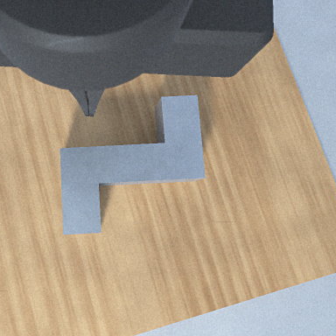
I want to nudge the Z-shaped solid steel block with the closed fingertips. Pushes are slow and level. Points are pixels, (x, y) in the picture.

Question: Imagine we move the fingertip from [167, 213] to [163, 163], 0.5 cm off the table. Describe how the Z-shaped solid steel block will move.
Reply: It slides, and turns counterclockwise by about 20° (seen from above).
